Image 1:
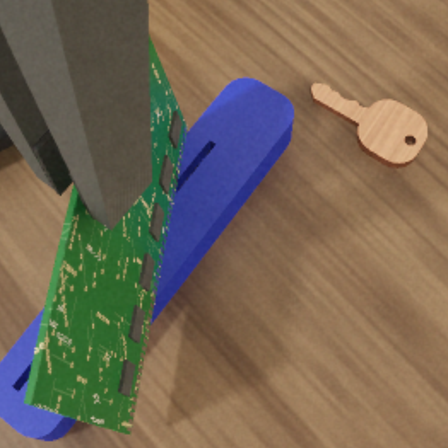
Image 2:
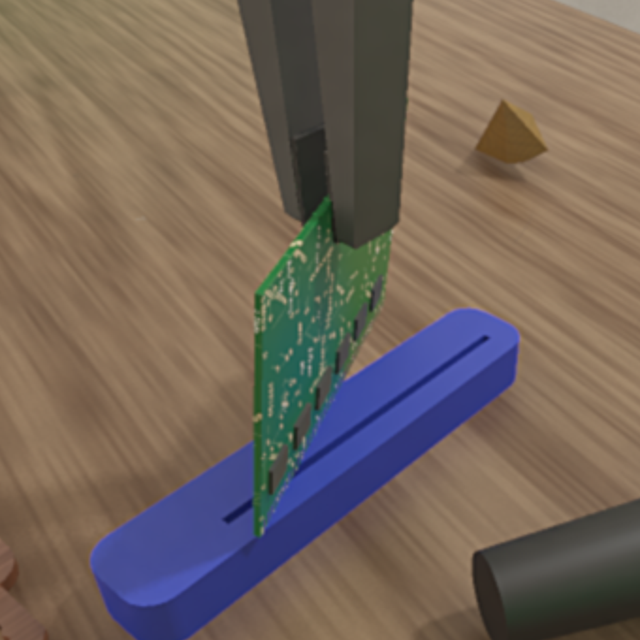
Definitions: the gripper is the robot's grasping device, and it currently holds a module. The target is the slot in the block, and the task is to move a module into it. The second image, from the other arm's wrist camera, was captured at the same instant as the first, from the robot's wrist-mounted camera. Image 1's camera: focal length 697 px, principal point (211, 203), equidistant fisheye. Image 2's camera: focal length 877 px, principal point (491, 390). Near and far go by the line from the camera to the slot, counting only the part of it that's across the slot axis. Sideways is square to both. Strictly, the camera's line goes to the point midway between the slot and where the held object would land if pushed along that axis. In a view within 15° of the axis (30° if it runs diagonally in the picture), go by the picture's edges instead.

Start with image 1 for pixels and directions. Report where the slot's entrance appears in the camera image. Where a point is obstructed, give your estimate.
(116, 261)

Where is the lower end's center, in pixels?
(157, 272)

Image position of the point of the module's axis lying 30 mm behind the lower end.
(127, 234)

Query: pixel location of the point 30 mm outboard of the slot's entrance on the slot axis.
(95, 223)

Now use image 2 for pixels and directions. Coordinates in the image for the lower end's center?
(328, 403)

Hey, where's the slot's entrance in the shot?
(373, 416)

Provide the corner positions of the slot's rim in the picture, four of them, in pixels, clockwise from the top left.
(226, 515), (481, 336), (488, 340), (233, 520)

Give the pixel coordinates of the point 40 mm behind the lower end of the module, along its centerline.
(338, 272)

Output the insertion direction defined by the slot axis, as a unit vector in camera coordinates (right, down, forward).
[-0.05, 0.77, 0.64]

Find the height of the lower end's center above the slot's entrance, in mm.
0.6 mm

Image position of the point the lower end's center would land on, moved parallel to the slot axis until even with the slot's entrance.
(328, 404)

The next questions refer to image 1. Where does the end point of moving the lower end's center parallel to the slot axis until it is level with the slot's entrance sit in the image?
(158, 272)

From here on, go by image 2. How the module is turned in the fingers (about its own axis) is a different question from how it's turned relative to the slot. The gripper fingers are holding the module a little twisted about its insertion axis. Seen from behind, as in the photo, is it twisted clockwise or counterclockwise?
Counterclockwise

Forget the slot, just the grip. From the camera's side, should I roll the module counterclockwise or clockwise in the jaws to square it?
clockwise

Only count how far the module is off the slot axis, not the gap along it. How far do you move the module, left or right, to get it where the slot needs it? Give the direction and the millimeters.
10.9 mm right

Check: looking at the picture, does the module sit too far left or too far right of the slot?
Too far left

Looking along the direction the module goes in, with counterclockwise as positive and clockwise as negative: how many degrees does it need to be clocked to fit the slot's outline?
-27°

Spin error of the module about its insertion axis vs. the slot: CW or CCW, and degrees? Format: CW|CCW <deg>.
CCW 27

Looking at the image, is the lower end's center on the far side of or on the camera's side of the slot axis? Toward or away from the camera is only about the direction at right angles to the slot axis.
far side

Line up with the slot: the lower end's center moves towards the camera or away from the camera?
towards

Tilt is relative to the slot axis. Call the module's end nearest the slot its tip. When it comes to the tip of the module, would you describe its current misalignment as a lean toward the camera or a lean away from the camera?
Away

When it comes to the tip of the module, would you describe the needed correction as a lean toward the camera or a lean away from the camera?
Toward

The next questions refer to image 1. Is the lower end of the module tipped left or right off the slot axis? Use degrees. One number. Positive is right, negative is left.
6

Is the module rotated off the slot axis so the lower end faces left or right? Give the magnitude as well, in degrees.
right, 6°
